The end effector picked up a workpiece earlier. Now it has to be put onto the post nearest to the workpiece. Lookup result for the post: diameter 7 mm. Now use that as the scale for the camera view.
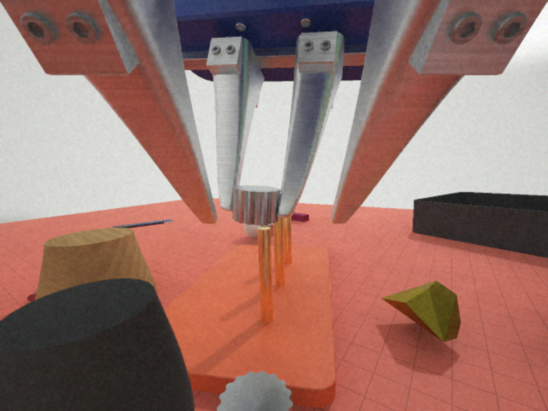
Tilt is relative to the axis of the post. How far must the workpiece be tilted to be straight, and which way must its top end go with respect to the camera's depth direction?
4 degrees, top end away from the camera

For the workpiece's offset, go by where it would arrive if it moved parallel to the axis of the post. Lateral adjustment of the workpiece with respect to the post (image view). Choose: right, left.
Right

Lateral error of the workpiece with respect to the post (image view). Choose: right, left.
Left

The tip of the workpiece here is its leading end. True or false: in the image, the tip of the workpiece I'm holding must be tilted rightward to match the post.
True
